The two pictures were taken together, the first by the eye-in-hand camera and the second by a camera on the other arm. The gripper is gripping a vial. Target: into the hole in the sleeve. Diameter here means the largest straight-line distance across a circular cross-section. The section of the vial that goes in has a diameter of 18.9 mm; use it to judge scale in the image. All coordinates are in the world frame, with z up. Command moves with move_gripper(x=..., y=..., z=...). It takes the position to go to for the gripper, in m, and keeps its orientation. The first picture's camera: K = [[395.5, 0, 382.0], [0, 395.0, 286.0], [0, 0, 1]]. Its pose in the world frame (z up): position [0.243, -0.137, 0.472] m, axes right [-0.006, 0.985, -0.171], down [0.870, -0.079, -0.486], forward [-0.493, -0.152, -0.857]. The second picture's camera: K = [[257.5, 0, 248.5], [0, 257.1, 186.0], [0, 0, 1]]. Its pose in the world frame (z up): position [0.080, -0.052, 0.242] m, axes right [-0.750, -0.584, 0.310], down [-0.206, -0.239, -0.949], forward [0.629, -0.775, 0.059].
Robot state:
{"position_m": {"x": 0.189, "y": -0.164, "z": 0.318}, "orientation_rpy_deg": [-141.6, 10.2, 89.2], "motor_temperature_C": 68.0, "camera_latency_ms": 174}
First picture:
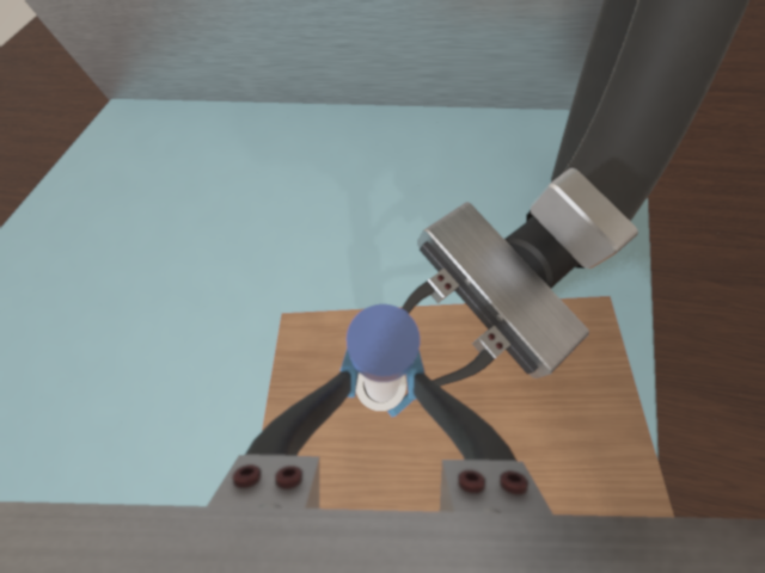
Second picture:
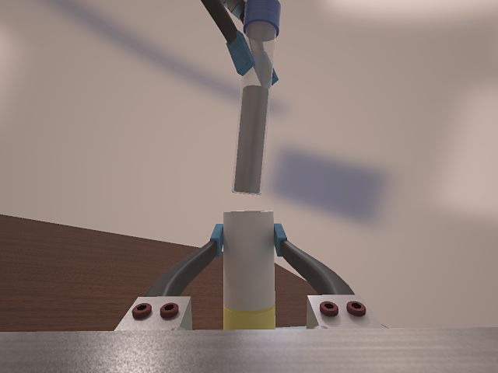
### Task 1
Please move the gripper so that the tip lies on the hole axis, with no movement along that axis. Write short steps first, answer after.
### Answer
Now at {"x": 0.189, "y": -0.164, "z": 0.318}
Move by {"x": -0.001, "y": -0.001, "z": 0.000}
x: 0.189 - 0.001 = 0.188
y: -0.164 - 0.001 = -0.165
z: 0.318 + 0.000 = 0.318
Answer: move_gripper(x=0.188, y=-0.165, z=0.318)
